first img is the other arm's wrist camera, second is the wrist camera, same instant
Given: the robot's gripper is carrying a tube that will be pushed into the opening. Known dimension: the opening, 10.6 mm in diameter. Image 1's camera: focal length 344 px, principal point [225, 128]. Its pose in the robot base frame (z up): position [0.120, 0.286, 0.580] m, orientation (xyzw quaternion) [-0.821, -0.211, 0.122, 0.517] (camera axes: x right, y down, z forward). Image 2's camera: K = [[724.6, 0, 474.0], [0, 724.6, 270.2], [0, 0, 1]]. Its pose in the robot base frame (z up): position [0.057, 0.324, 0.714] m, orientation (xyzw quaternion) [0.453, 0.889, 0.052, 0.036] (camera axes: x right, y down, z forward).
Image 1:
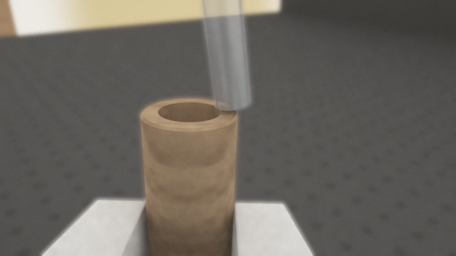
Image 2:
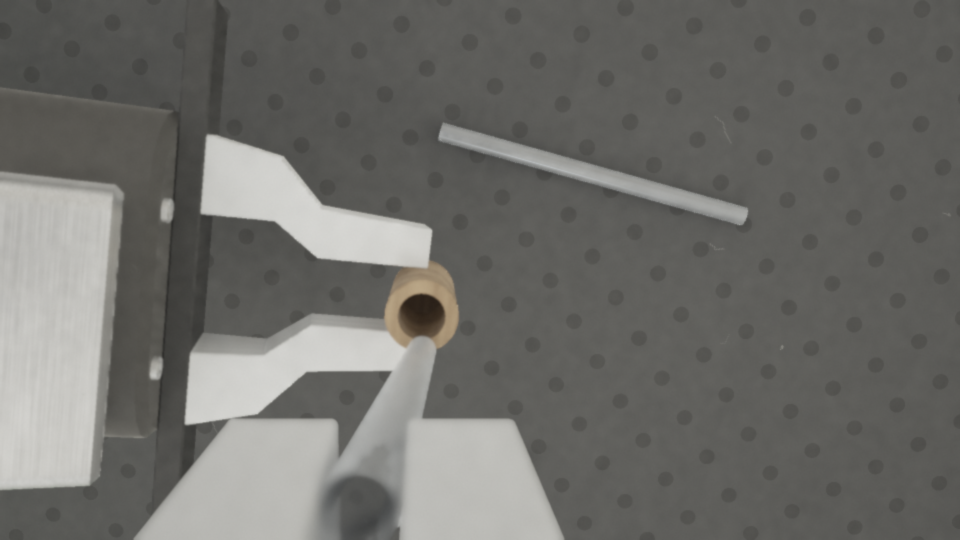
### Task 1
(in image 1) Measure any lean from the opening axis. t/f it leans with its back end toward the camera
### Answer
true

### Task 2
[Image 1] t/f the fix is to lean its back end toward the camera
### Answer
false

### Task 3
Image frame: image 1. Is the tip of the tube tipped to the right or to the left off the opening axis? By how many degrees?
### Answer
right, 8°

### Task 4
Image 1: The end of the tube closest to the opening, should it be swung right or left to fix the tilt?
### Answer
It should be swung left.

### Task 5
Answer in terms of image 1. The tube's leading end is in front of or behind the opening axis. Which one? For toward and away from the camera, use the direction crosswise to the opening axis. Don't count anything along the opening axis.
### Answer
behind

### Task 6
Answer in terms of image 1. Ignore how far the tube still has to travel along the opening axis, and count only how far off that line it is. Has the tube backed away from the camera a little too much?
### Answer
Yes

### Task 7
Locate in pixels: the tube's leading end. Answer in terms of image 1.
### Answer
[232, 103]

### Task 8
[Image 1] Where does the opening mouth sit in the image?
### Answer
[189, 111]

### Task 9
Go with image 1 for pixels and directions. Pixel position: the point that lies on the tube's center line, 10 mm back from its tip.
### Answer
[226, 44]

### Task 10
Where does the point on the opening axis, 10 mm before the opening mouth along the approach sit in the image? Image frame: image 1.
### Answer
[189, 51]

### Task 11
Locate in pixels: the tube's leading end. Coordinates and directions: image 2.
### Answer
[421, 350]

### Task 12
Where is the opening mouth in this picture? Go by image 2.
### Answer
[421, 316]

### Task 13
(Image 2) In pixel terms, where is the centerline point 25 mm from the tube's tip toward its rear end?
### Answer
[415, 365]

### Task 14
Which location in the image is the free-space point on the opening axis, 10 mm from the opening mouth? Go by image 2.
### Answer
[421, 327]

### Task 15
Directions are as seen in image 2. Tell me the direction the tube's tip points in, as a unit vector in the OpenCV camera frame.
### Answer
[-0.03, 0.00, 1.00]

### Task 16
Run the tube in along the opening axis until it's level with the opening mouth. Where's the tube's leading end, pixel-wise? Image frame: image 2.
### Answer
[421, 348]

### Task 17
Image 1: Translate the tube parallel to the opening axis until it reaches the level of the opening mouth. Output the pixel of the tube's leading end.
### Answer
[232, 110]

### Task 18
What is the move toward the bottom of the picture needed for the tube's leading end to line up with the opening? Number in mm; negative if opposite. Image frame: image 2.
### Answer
-7.3

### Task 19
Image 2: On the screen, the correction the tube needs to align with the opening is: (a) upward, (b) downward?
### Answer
(a) upward
